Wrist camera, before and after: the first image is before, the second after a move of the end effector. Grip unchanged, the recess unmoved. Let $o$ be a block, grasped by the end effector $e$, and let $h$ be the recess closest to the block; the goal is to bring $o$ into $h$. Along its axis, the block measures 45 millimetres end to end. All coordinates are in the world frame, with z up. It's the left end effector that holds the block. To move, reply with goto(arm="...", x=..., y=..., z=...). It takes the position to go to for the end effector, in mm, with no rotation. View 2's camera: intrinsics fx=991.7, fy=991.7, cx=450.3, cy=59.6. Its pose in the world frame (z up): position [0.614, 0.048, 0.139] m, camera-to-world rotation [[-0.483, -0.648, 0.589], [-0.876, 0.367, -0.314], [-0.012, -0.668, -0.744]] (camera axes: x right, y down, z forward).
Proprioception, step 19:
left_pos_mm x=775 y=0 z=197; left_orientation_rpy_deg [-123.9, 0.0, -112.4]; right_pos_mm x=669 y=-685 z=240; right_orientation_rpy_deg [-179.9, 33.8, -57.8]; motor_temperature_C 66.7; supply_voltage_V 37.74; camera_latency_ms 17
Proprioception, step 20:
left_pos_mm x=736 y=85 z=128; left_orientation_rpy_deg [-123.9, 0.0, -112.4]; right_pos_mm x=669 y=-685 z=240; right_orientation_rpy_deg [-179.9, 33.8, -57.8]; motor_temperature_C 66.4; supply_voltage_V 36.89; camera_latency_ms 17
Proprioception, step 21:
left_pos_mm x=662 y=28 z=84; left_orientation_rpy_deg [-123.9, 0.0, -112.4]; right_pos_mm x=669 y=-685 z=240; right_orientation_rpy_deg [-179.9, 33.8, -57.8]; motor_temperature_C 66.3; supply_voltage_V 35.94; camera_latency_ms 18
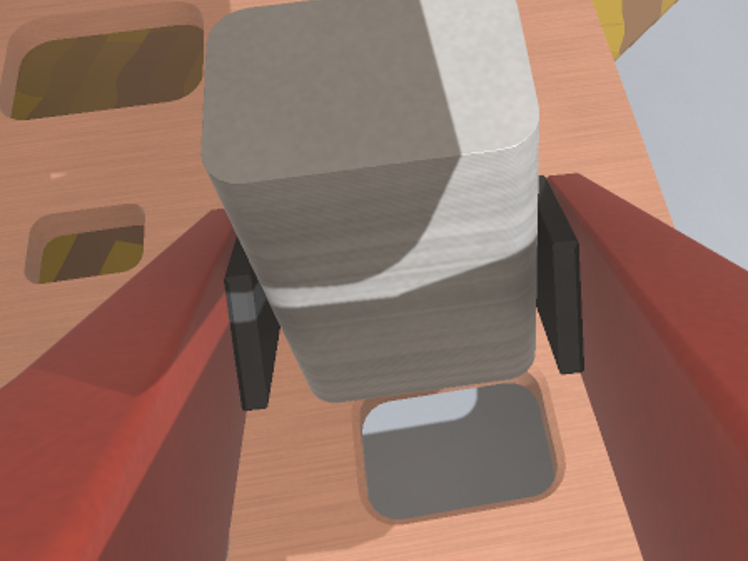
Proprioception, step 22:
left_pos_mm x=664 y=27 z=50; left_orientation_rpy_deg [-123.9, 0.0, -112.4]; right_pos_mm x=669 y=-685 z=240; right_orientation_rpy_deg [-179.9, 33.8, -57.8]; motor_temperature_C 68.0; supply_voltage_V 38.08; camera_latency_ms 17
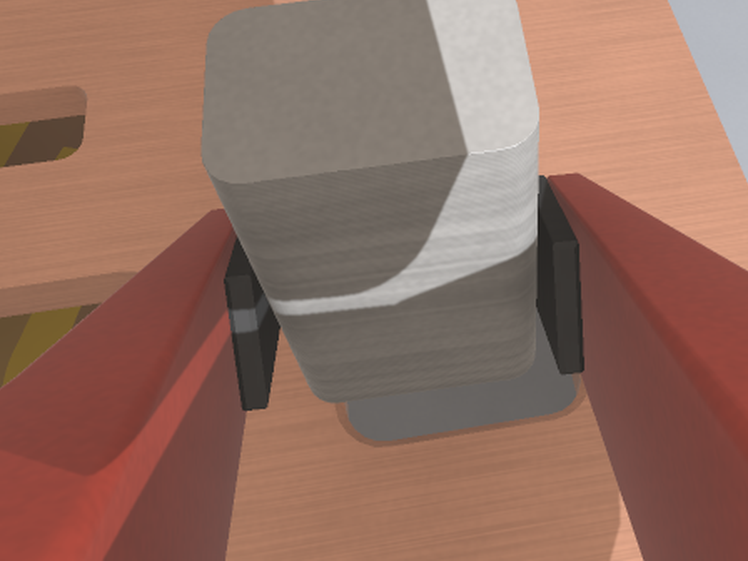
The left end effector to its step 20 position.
goto(arm="left", x=736, y=85, z=128)

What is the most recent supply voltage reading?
38.08 V
